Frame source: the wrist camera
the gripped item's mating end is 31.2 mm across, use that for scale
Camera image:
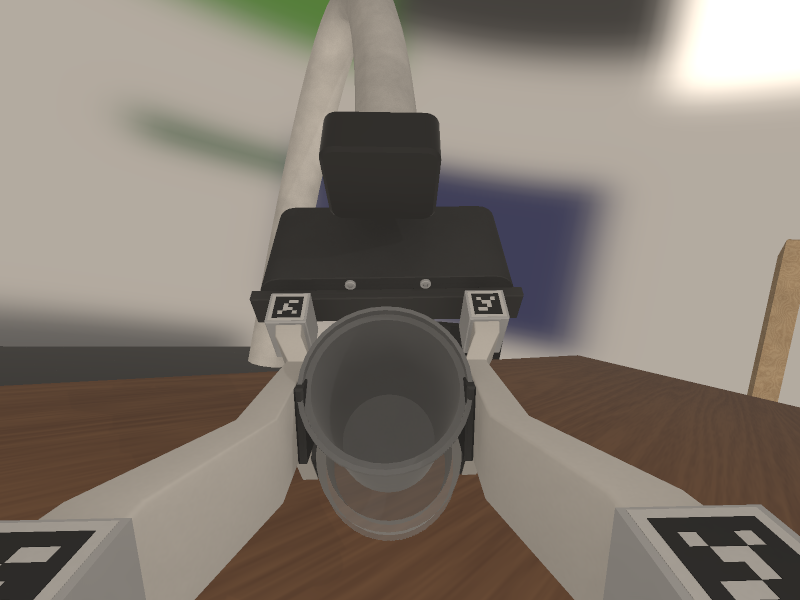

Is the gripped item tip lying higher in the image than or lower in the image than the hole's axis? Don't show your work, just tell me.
higher
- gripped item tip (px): x=388, y=439
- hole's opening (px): x=389, y=450
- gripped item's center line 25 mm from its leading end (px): x=387, y=418
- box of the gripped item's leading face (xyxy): [340, 392, 437, 492]
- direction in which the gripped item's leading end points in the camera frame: [-0.02, 0.50, 0.87]
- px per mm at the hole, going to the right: 3.2
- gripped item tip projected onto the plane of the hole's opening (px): x=388, y=439
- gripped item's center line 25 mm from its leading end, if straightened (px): x=387, y=418
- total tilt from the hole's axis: 0.1°
